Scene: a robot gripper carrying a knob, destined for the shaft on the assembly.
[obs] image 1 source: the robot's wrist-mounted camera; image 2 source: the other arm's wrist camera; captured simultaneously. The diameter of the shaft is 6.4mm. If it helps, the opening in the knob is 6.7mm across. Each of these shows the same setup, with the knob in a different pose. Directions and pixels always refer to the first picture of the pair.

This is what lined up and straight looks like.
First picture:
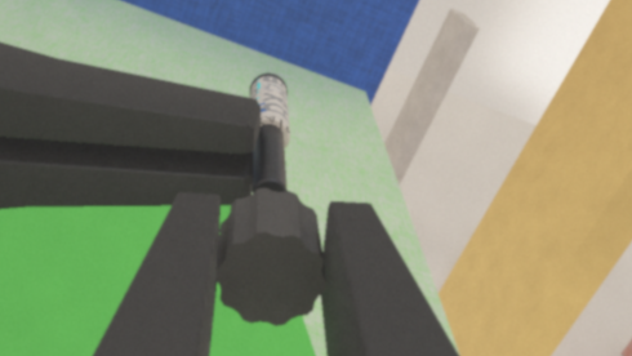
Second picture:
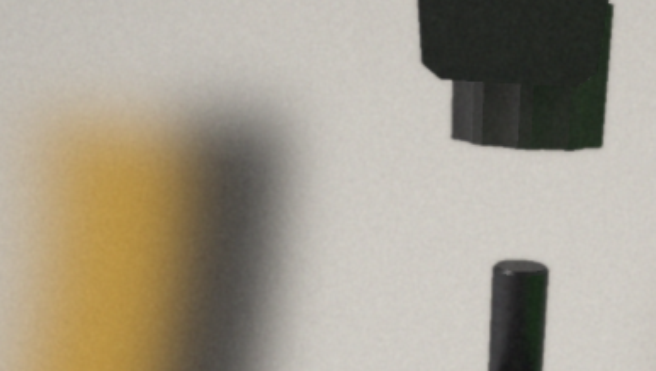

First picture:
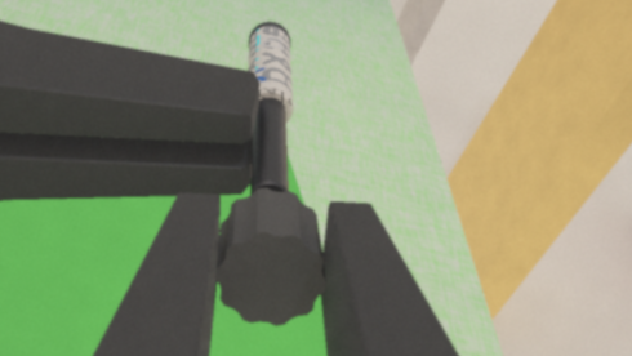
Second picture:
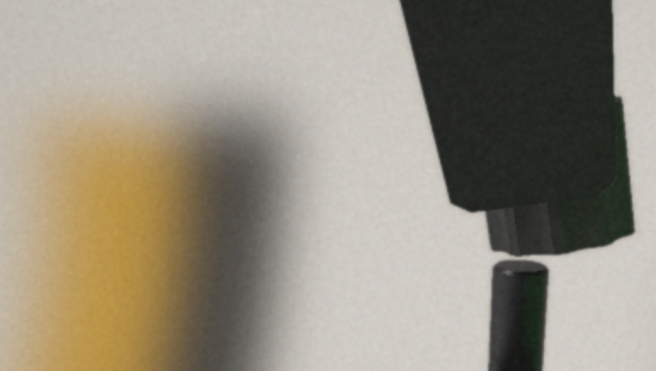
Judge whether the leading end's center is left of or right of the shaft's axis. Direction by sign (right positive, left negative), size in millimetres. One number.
0.1
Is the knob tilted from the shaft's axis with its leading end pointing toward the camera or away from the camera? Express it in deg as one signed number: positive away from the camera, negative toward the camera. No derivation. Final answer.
11

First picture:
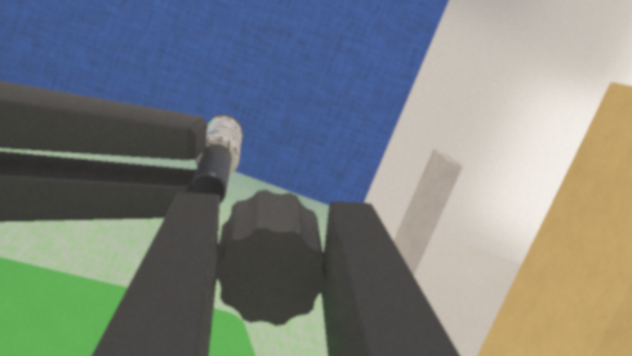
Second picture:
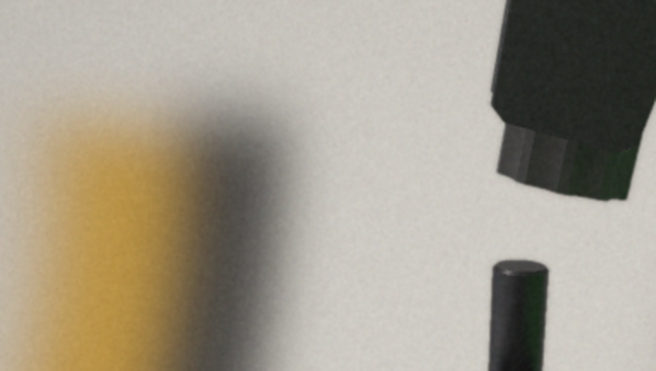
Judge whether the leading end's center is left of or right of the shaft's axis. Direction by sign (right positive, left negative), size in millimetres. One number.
11.1
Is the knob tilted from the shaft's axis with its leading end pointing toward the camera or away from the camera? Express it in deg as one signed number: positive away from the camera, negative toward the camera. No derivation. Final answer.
-8

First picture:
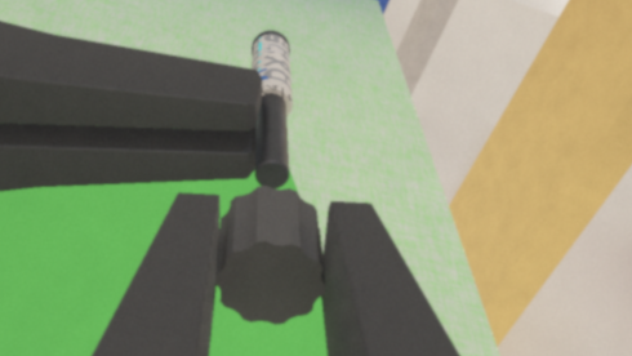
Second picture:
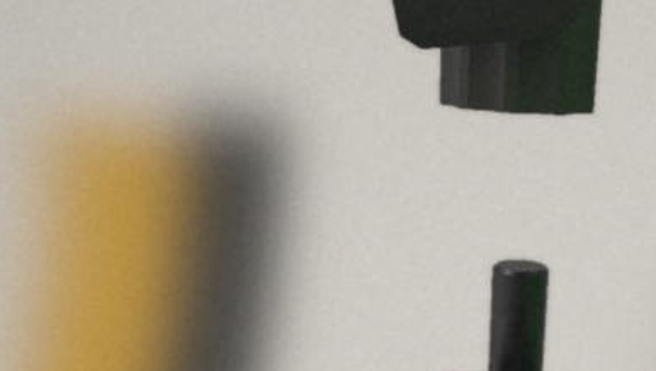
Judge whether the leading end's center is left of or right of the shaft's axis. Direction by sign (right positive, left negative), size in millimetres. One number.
-0.4
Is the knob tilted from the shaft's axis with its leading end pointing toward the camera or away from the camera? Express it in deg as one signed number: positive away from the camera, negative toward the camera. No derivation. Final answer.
0

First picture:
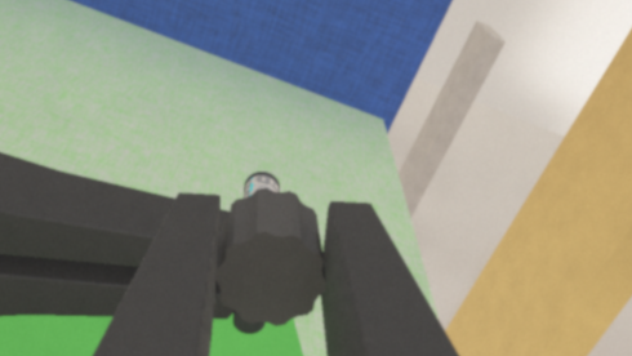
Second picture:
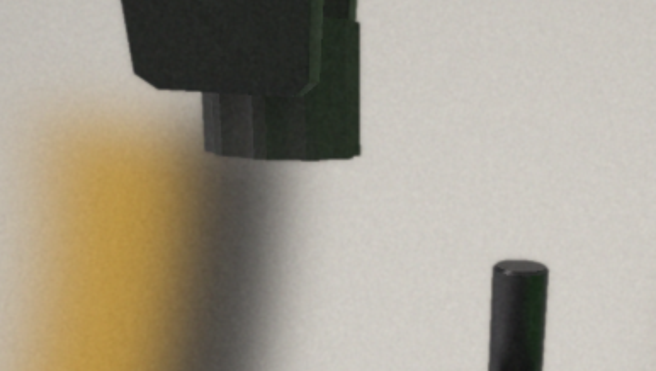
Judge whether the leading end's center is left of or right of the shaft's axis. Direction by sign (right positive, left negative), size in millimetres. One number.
2.4
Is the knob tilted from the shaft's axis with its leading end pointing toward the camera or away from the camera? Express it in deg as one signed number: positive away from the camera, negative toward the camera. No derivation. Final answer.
0

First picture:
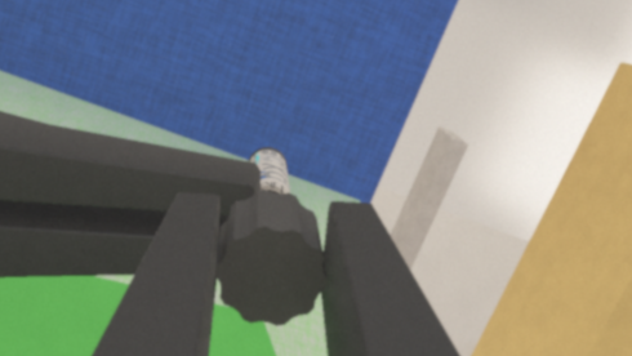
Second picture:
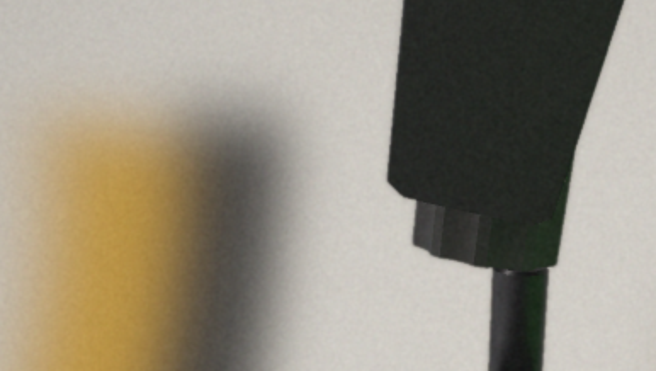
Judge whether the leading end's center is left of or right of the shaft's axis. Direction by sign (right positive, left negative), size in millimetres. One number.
-0.2
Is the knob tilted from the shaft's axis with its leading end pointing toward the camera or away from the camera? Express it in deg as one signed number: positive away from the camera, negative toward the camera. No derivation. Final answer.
-5
